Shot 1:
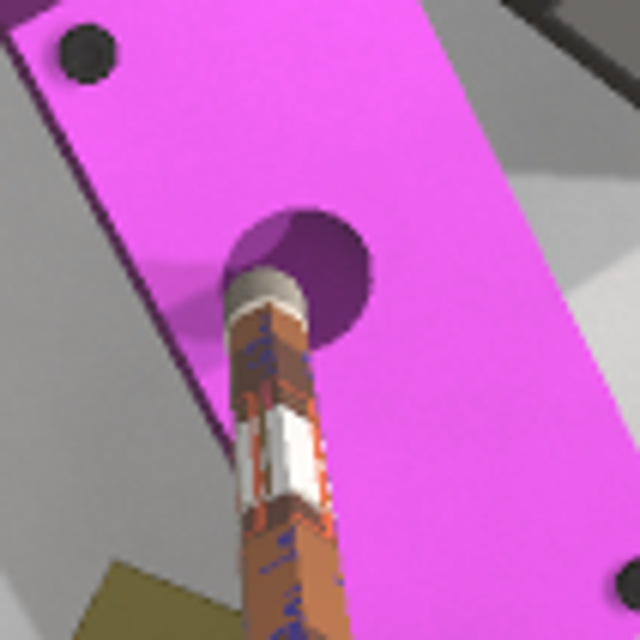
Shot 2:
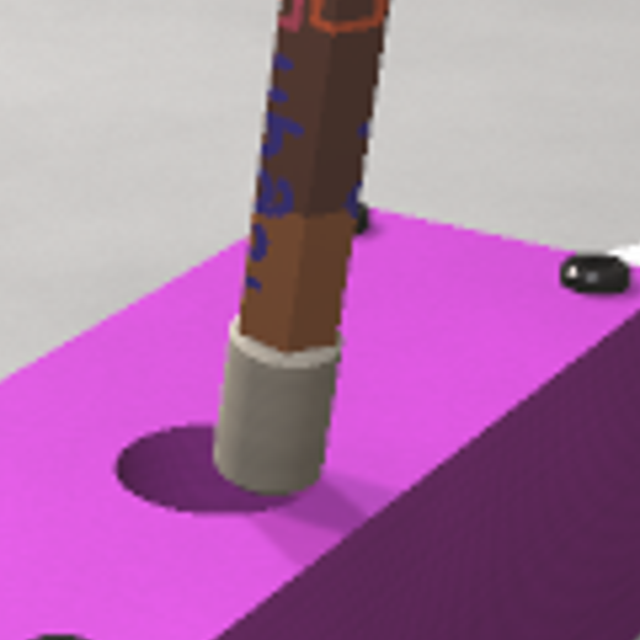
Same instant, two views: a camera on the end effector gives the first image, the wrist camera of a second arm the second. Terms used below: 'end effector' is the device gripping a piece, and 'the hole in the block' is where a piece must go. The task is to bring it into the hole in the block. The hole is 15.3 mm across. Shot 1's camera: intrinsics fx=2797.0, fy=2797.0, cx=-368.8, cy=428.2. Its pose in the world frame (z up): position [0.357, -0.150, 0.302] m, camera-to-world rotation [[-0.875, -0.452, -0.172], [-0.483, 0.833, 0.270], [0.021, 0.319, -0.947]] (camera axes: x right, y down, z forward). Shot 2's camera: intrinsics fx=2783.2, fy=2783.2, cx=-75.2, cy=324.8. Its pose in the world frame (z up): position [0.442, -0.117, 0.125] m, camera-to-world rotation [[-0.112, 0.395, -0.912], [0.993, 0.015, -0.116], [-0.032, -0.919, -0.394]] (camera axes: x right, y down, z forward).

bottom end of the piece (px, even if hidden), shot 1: (262, 304)
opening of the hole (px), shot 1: (296, 281)
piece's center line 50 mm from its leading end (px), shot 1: (279, 468)
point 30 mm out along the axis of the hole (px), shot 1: (378, 371)
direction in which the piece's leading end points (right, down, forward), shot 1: [0.18, -0.31, 0.93]
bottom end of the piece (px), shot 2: (266, 471)
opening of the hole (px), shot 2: (218, 467)
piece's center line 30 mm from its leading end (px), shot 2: (318, 113)
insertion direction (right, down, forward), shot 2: [0.03, 0.92, 0.39]
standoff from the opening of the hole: 1 mm
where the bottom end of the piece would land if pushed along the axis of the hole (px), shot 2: (266, 480)
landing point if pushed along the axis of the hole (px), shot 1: (261, 302)

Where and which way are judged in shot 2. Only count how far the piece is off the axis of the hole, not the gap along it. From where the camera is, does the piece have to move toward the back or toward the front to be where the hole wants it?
back

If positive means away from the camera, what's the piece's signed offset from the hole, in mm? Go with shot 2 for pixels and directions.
-2 mm

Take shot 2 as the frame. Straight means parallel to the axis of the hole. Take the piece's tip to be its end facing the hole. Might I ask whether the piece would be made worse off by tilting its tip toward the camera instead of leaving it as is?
No

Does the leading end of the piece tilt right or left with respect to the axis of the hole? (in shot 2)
left

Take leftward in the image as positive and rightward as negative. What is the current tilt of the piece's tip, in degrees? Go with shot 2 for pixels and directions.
6°

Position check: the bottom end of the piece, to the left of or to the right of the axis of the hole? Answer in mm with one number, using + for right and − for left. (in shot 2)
4

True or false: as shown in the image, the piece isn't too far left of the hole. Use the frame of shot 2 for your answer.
True

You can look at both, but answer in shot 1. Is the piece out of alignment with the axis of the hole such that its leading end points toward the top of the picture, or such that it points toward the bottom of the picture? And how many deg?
0 degrees
